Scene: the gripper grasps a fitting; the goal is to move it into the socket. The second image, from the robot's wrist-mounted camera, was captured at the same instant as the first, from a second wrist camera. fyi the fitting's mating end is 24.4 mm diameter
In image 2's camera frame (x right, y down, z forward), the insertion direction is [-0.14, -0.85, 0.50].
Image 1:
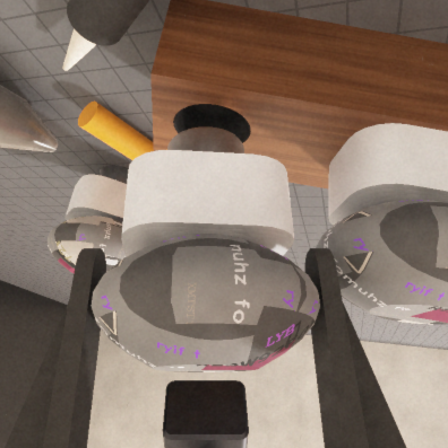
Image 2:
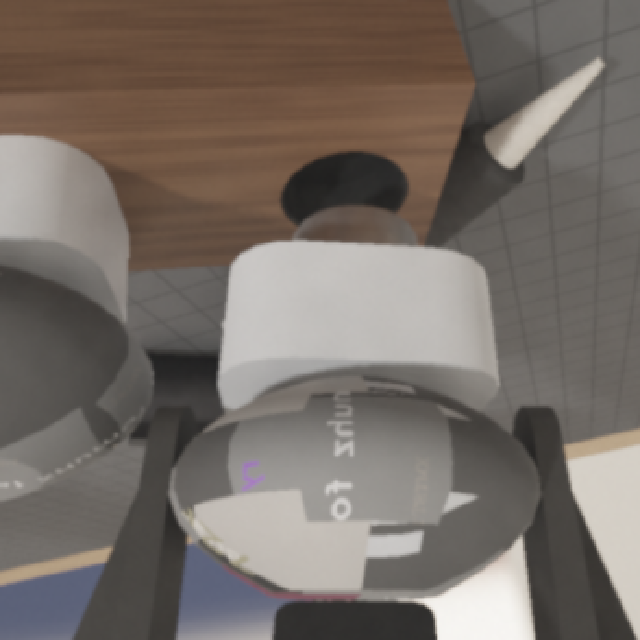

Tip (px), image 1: (205, 148)
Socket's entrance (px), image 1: (211, 128)
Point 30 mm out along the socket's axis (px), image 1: (198, 210)
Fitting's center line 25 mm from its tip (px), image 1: (205, 220)
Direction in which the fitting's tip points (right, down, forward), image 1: [0.00, -0.88, 0.48]
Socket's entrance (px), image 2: (345, 197)
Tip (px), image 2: (355, 240)
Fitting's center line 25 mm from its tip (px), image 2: (355, 356)
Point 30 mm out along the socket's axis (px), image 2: (367, 326)
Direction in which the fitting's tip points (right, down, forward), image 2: [0.00, -0.88, 0.48]
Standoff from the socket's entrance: 9.3 mm
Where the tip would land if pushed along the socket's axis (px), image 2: (348, 203)
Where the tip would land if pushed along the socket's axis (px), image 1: (209, 124)
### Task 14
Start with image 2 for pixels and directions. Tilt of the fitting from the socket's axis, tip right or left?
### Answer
Right
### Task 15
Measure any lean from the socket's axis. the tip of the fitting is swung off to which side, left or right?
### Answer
right
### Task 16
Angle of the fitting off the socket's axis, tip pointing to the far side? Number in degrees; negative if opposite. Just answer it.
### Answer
-1
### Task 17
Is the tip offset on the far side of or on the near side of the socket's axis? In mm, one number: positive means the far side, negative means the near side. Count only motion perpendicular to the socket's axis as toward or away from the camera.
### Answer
+2.2
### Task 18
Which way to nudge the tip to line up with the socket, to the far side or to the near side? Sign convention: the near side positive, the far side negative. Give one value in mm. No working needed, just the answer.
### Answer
+2.2
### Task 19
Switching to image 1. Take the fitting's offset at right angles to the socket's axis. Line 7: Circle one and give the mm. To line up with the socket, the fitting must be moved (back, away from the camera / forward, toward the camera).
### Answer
Back, away from the camera, 2.1 mm
